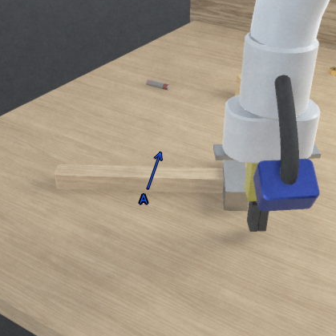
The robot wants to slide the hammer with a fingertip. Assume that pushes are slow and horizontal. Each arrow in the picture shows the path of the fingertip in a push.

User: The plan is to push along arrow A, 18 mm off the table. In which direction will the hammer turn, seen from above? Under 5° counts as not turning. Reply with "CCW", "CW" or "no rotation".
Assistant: CW
